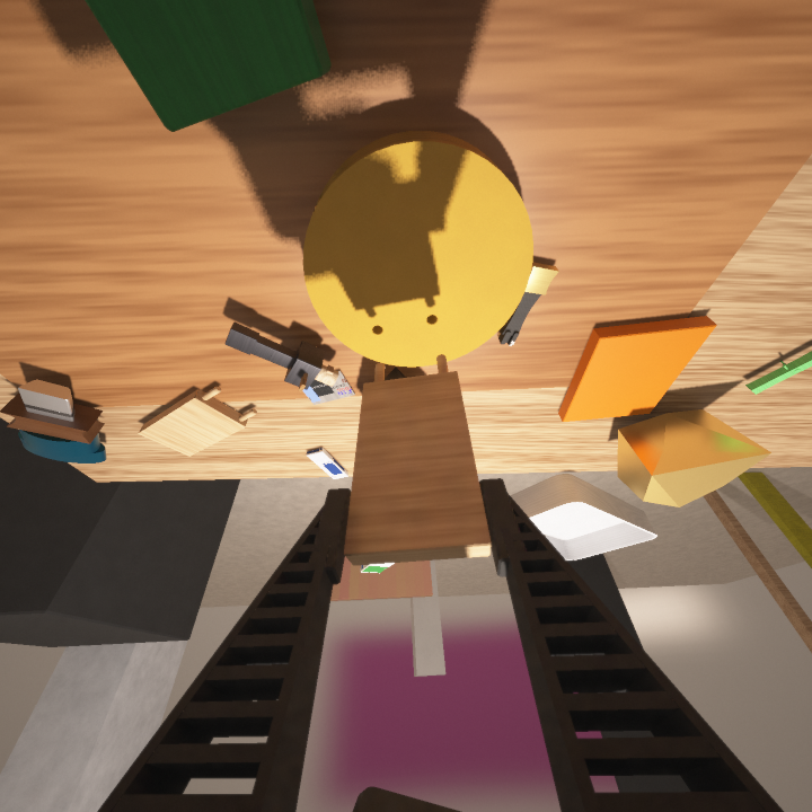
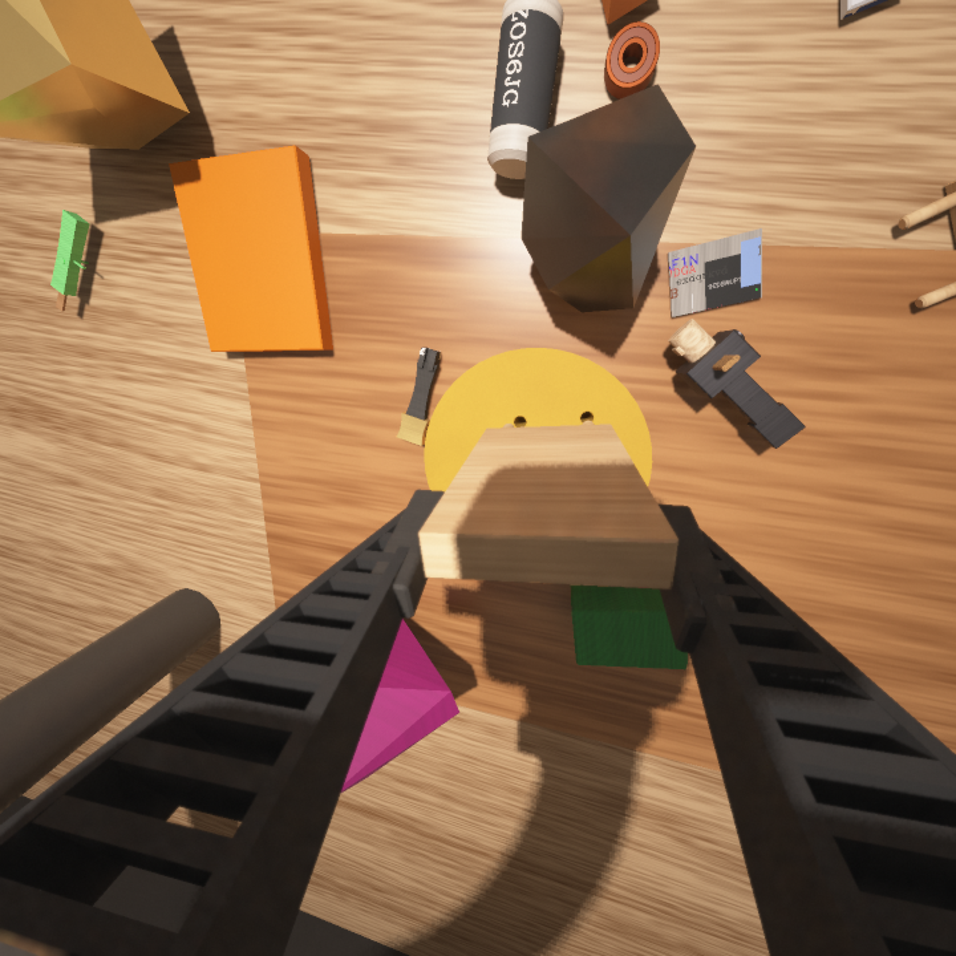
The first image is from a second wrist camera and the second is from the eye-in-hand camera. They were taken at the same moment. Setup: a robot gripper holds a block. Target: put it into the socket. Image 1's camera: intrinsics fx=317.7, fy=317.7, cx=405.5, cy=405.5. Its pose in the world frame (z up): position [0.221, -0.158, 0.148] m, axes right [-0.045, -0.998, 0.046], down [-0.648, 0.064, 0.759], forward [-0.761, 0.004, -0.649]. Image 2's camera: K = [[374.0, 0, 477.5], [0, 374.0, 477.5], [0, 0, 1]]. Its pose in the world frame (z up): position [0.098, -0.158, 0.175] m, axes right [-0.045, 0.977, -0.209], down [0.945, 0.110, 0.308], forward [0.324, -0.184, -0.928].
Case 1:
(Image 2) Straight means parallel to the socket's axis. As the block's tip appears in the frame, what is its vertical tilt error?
Tip tilted up
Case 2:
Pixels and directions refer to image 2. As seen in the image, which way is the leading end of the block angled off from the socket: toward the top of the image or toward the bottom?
top
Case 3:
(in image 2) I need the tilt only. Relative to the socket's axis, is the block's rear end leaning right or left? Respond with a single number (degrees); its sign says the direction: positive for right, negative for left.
1
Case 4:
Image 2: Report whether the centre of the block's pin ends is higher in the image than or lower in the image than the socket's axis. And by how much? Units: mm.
2 mm higher
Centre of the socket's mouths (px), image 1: (404, 325)
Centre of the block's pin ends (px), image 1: (410, 361)
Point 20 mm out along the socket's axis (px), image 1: (406, 350)
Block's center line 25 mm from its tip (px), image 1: (411, 400)
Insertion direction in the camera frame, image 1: [-0.05, -0.76, 0.65]
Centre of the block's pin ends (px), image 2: (547, 427)
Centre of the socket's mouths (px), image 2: (552, 420)
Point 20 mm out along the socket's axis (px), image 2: (551, 429)
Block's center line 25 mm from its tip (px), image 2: (546, 447)
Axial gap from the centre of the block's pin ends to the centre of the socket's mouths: 26 mm
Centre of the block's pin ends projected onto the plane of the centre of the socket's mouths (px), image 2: (549, 416)
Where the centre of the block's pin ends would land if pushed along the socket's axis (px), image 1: (407, 327)
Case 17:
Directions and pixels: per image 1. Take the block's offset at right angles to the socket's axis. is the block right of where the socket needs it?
yes
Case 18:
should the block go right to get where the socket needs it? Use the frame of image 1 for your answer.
no
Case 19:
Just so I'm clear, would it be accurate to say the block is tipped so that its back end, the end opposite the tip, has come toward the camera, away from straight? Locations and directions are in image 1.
Yes
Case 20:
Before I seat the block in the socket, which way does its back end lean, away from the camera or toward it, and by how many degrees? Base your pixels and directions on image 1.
Toward the camera, by 4 degrees.
